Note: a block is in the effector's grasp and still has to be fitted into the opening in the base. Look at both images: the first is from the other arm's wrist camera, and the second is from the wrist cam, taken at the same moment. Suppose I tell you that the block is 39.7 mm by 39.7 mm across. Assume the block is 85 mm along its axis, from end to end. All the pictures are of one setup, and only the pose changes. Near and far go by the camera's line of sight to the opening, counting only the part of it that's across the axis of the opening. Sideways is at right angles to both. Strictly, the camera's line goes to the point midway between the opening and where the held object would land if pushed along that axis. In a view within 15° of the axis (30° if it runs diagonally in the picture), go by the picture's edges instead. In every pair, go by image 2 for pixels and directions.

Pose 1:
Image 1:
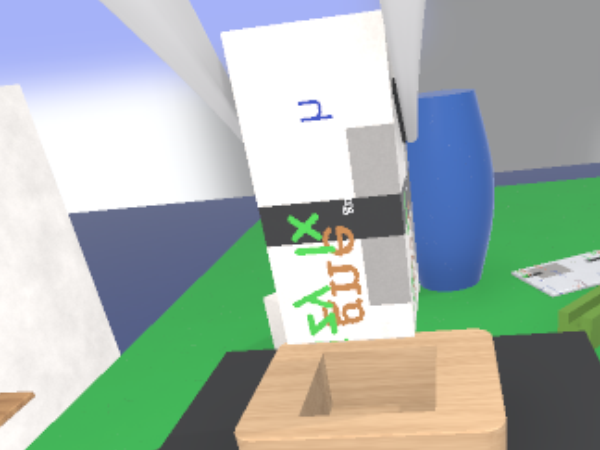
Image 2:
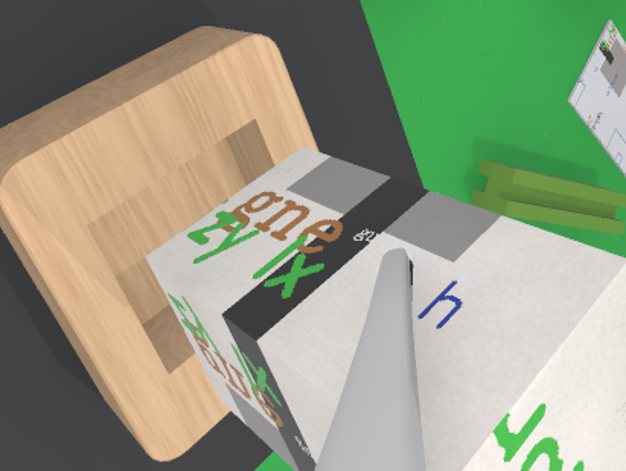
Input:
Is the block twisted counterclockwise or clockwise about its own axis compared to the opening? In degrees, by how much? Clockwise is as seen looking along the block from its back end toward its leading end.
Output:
0°
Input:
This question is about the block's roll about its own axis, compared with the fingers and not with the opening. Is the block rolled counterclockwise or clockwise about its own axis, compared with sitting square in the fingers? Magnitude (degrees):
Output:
0°
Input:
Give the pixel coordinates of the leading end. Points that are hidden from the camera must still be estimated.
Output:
(262, 269)

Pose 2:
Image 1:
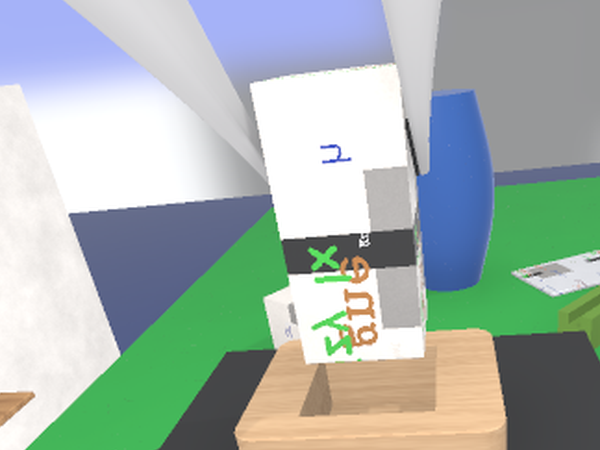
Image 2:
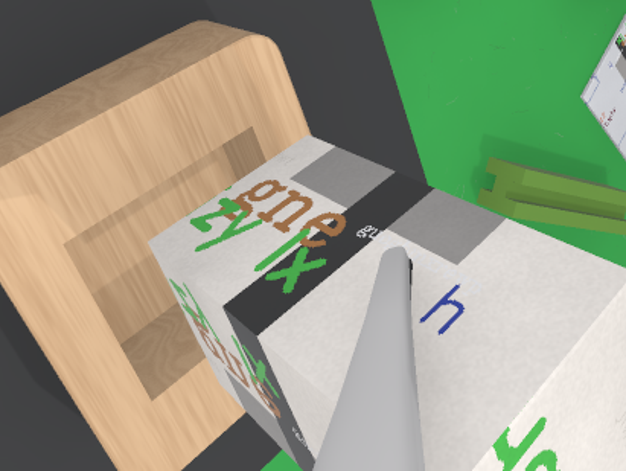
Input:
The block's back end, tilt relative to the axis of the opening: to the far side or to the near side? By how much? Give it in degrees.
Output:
0°
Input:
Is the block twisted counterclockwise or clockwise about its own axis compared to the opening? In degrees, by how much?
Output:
0°
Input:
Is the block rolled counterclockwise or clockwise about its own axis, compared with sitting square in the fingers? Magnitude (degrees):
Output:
0°
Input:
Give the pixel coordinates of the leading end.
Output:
(264, 255)

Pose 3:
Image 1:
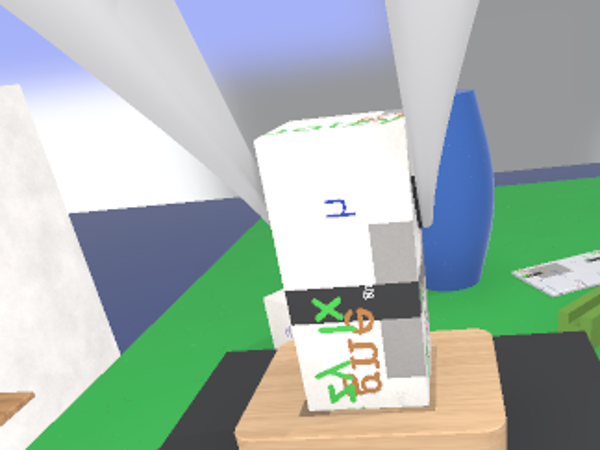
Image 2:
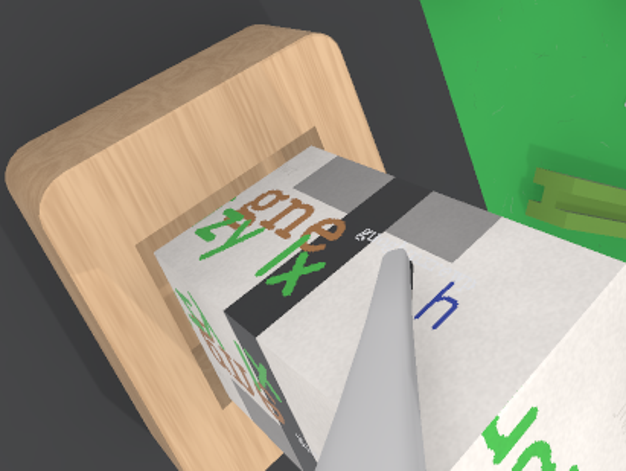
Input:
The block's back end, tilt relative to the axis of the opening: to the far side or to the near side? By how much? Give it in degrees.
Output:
0°
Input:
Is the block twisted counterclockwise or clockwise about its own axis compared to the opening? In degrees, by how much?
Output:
0°
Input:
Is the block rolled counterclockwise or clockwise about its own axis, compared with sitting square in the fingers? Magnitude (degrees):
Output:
0°
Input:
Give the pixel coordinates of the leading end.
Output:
(270, 266)
